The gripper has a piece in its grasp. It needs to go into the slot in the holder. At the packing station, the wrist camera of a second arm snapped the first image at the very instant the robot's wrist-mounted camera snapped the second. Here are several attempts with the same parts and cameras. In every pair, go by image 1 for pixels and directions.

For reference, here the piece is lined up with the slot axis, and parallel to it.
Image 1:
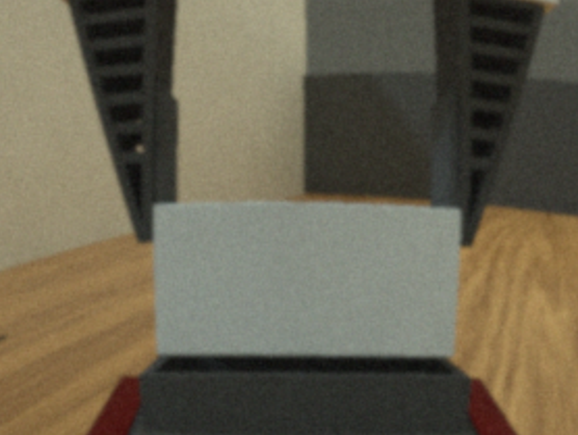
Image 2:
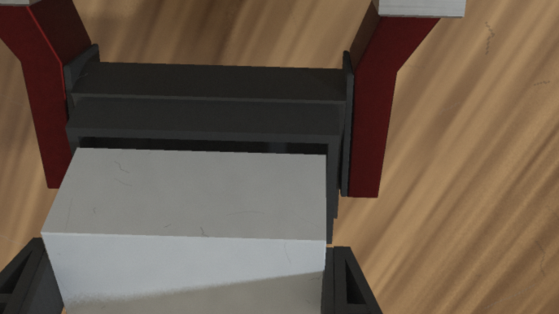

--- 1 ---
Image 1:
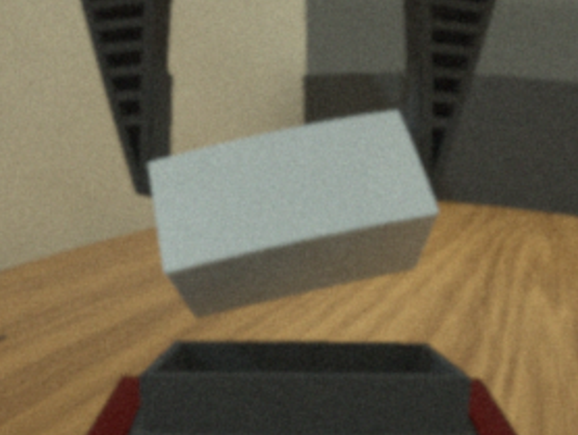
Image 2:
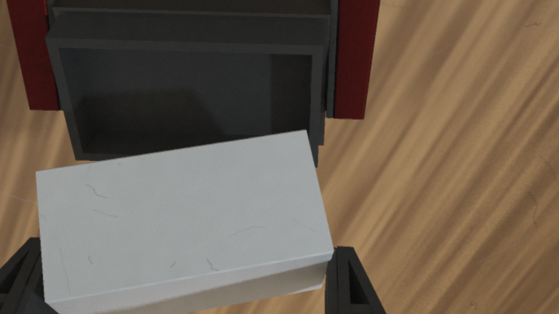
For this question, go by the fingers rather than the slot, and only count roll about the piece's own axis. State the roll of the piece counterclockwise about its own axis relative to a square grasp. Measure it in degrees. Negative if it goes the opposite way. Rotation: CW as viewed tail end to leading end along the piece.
-3
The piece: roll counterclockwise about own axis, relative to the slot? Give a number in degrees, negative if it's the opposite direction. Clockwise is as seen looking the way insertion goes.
0

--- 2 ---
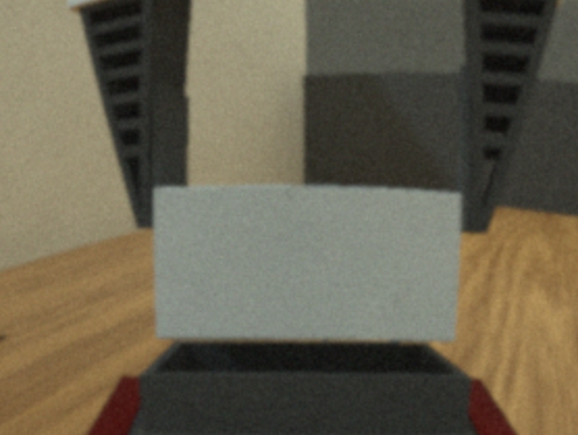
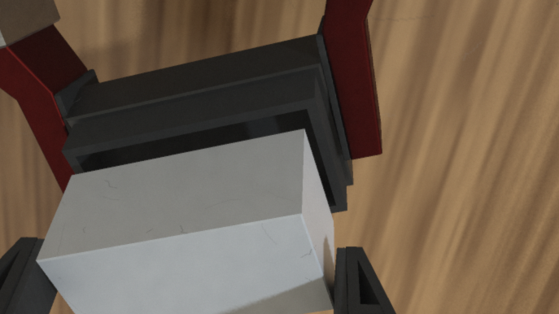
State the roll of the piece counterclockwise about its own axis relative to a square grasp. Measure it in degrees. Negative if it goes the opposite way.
16
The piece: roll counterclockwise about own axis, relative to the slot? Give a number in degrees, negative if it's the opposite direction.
0

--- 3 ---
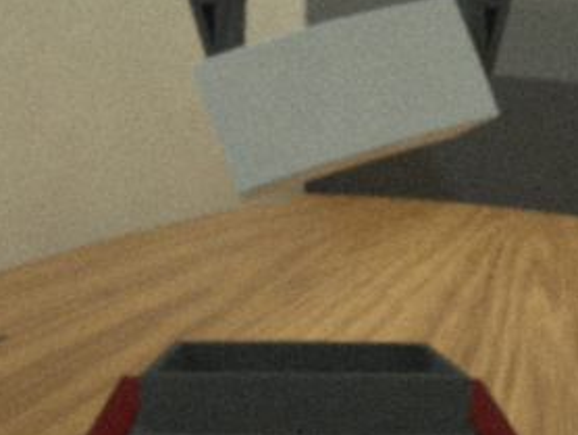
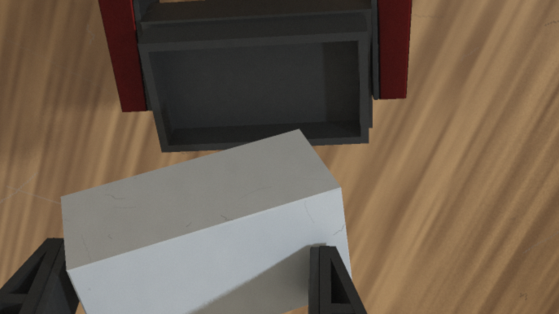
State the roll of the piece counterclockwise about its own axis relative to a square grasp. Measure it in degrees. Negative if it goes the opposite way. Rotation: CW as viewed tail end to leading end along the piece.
9
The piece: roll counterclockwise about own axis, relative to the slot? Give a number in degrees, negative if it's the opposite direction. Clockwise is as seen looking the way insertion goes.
3

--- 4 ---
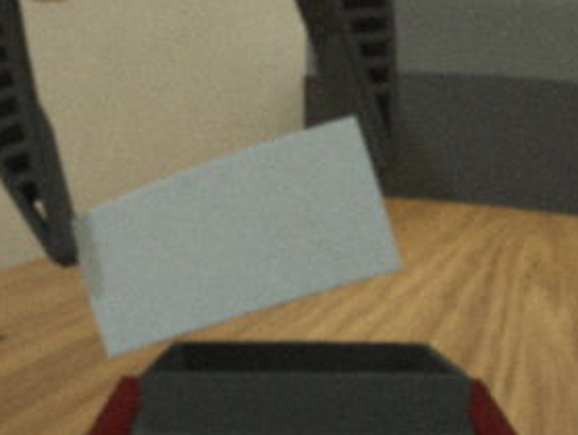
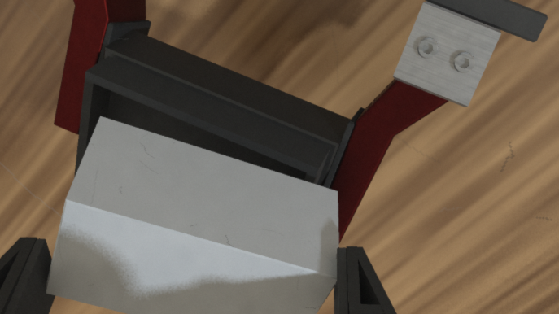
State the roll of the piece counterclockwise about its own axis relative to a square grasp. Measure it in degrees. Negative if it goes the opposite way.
-20
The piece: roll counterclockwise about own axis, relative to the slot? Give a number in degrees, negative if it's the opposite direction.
-6

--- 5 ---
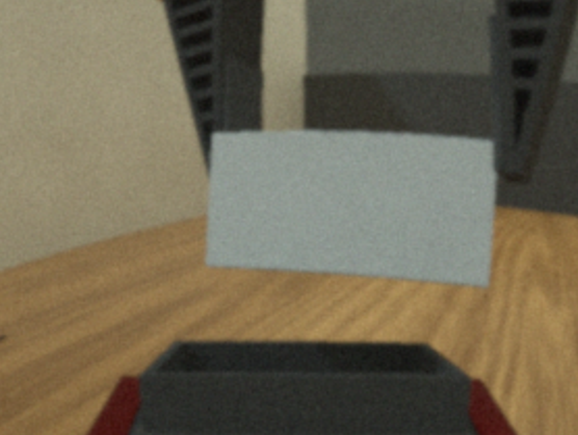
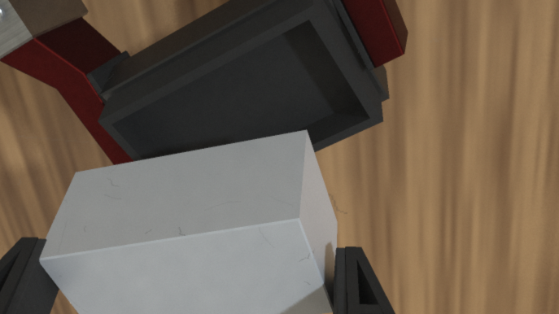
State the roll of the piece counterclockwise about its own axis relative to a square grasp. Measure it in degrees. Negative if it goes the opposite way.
16
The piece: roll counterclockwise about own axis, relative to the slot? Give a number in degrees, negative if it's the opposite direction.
-15
